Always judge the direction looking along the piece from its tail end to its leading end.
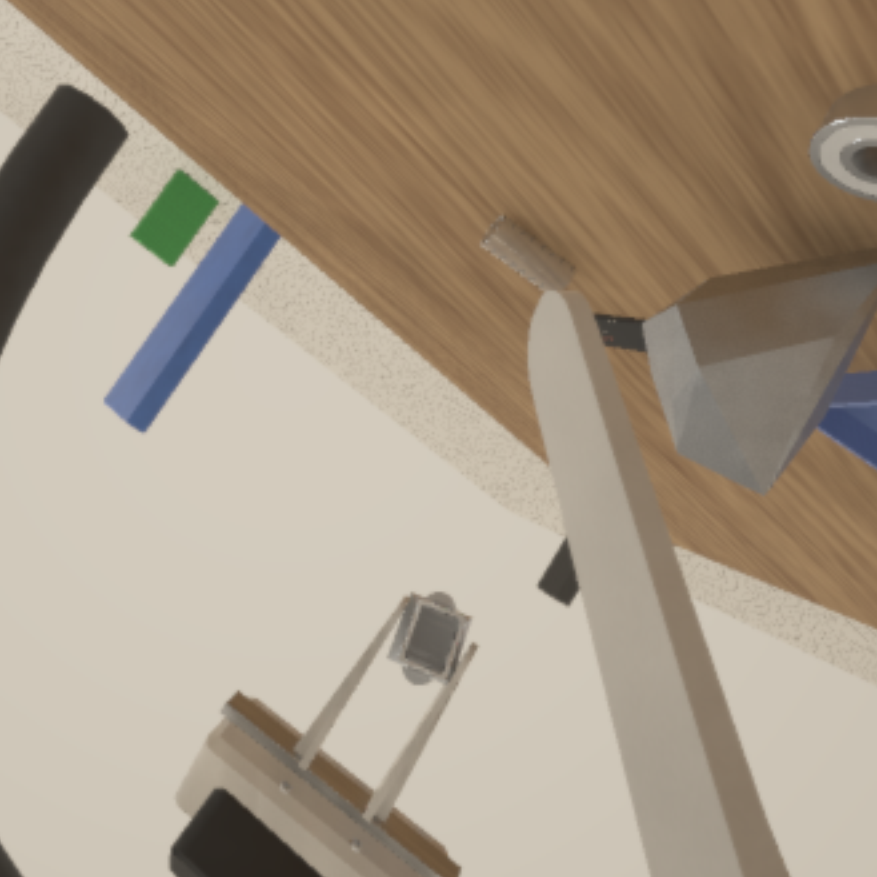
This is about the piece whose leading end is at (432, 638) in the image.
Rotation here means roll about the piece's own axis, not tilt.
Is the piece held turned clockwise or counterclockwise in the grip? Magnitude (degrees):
Clockwise, 12°
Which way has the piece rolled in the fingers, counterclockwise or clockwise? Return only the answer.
Clockwise
